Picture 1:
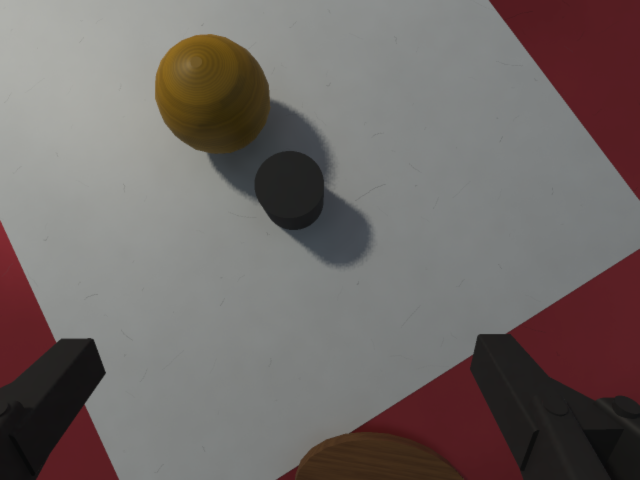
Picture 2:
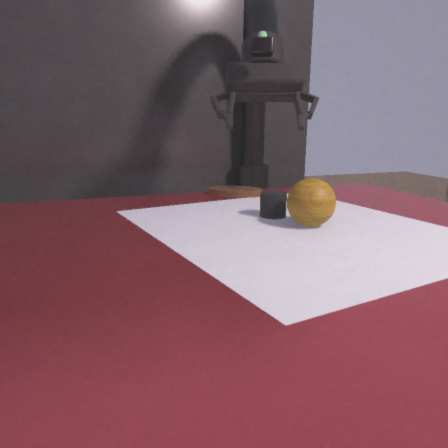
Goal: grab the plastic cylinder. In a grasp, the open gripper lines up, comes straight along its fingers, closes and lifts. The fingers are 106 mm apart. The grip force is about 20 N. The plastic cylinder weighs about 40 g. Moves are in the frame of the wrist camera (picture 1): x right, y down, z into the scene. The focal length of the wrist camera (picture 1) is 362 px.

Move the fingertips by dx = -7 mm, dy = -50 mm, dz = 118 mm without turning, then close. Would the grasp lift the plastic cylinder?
Yes.

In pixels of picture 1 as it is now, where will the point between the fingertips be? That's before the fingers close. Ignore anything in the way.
(293, 211)

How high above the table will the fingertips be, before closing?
19 mm
